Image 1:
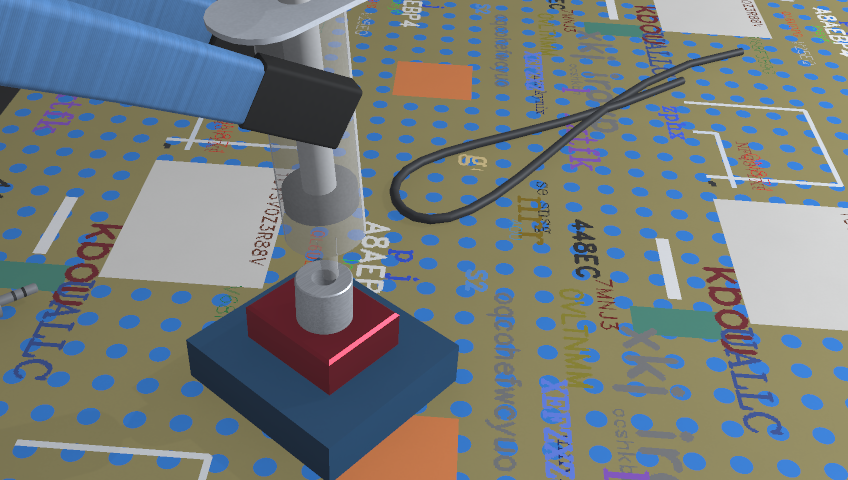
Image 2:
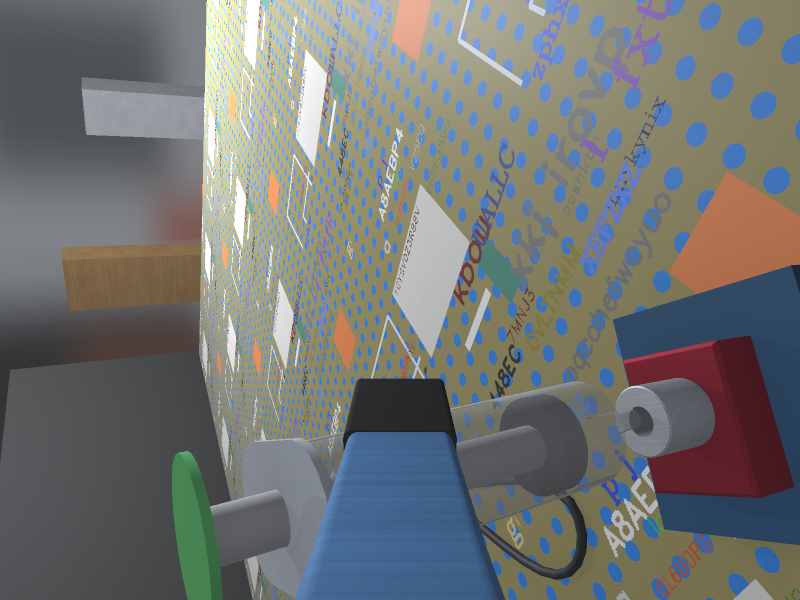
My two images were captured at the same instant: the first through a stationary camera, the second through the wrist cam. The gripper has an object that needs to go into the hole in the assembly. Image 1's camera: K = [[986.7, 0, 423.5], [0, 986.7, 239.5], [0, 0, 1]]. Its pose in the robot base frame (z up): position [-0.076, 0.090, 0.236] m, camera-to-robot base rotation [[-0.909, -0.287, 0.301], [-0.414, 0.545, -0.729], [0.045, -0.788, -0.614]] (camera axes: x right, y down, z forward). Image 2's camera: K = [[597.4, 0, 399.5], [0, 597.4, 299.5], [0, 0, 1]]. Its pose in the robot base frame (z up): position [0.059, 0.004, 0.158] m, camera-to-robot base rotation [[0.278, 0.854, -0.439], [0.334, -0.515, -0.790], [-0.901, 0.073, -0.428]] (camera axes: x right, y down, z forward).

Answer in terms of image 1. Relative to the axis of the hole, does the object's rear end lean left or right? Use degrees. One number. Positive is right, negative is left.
-5
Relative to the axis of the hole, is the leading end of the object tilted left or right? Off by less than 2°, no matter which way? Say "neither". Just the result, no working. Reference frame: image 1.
right
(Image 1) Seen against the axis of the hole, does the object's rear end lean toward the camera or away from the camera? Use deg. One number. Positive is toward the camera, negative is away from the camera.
+2
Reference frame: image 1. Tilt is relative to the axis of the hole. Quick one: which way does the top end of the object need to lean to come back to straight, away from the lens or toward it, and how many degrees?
Away from the lens, 2°
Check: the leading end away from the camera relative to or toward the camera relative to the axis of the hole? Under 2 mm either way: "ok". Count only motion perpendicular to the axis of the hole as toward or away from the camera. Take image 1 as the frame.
ok
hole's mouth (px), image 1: [323, 277]
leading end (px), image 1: [330, 275]
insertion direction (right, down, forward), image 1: [-0.05, 0.79, 0.61]
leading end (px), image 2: [633, 418]
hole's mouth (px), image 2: [640, 421]
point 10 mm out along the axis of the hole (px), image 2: [610, 428]
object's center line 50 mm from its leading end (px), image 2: [470, 464]
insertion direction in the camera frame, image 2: [0.90, -0.07, 0.43]
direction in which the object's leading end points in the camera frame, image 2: [0.86, -0.09, 0.50]
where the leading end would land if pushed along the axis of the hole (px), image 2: [634, 418]
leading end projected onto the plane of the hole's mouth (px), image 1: [330, 276]
